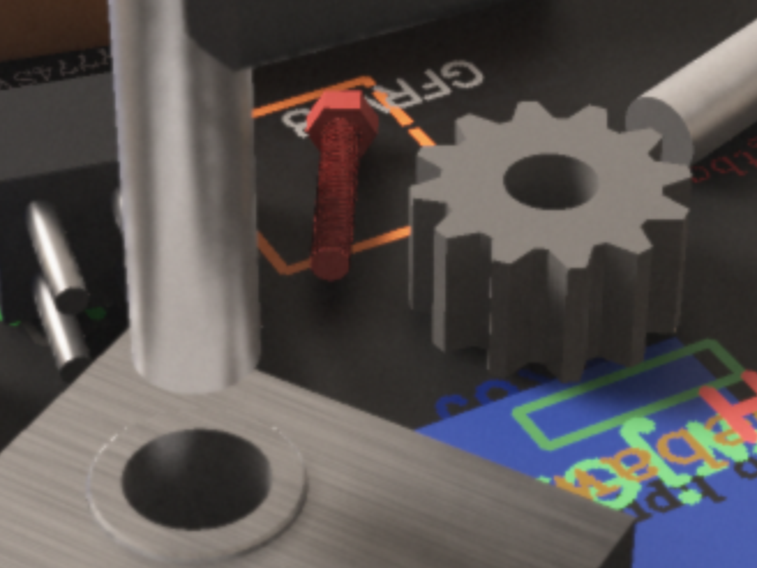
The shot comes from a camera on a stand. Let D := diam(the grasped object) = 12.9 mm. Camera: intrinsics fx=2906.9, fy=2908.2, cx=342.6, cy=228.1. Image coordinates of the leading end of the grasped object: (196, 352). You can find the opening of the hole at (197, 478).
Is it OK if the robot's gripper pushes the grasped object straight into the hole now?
Yes. It's lined up and straight, so guide it straight in.

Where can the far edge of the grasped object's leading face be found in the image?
(194, 312)

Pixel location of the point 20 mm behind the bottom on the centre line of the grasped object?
(188, 192)

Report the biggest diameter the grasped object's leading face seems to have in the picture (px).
128

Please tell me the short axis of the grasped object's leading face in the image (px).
81

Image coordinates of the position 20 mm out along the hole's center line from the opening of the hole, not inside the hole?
(189, 329)

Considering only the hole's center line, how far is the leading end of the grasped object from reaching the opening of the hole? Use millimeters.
16.4 mm

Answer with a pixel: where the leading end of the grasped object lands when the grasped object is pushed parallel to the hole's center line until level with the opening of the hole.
(202, 473)

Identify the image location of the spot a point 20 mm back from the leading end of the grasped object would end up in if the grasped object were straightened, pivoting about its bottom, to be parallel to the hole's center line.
(188, 192)

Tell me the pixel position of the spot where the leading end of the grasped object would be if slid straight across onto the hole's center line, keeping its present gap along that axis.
(191, 357)
